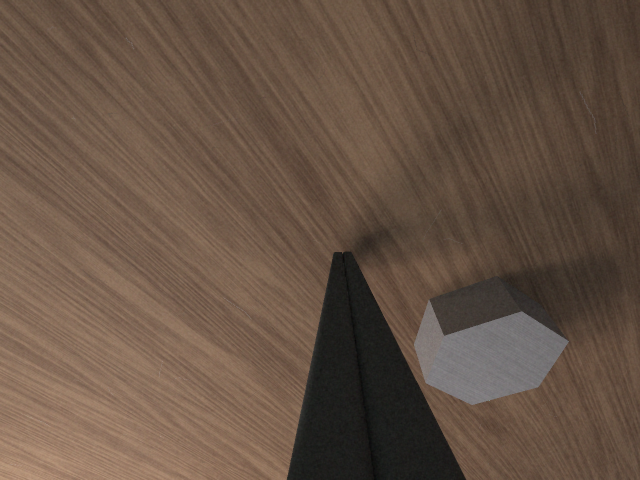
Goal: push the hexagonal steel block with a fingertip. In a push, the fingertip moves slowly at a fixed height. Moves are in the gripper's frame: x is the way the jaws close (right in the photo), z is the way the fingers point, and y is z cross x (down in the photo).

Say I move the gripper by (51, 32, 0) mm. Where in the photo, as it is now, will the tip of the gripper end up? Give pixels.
(448, 316)

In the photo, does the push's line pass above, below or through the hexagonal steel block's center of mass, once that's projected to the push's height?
Through it

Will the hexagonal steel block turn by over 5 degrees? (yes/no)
no
